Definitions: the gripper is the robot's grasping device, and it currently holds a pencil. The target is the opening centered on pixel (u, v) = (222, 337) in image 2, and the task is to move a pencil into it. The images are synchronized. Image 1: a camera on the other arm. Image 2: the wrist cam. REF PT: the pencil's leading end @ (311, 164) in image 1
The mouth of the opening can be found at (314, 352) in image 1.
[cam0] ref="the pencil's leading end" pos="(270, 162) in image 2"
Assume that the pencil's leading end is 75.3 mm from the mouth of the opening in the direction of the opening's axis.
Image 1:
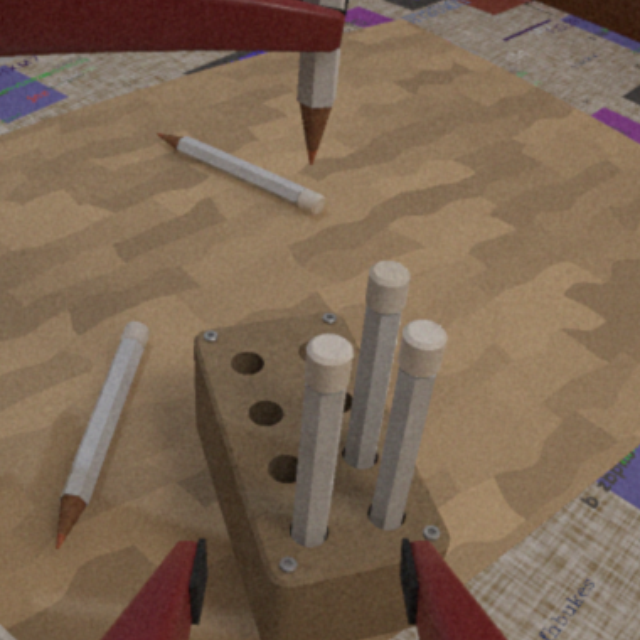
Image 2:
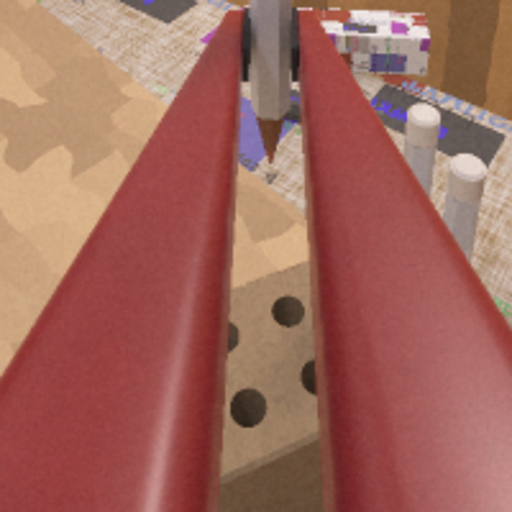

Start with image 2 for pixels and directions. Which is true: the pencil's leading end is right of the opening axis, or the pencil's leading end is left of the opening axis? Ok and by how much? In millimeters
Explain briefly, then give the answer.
Leading end at (270, 162), opening at (222, 337)
Gap along the axis ≈ 75.3 mm
Pushed straight in, it lands at (270, 353)
Its miss has a component of 47.3 px right
Scale that way ≈ 3.38 px/mm
Offset = 47.3 / 3.38 = 14.0 mm
Answer: 14.0 mm right

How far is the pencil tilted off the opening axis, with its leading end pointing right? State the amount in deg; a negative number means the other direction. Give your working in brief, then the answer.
Leading end at (270, 162)
30 mm back along its center line: (270, 66)
If it were straight, that would be at (270, 66)
The difference has a component of 0.0 px left
At about 4.28 px/mm, that's 0.0 / 4.28 = 0.0 mm
Its tail end leans asin(0.0 / 30) = 0° that way
Answer: 0
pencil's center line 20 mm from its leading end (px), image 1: (317, 91)
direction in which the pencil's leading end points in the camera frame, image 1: [-0.06, 0.70, 0.71]
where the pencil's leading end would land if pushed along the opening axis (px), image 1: (293, 382)

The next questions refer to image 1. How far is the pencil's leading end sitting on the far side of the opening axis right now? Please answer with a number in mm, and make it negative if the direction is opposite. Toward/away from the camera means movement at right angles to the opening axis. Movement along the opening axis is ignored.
-14.1

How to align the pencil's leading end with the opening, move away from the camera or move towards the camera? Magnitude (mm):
14.1 mm away

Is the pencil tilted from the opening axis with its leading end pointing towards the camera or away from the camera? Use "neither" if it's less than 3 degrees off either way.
neither
